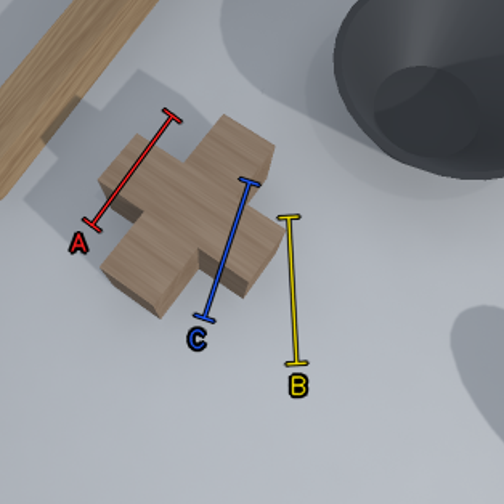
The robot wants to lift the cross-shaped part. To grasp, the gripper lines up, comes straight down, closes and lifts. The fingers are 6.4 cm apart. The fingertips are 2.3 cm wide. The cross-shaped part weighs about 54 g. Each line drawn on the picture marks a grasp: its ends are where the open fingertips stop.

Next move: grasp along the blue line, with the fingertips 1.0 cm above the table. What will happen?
A finger hits the cross-shaped part on the way in.
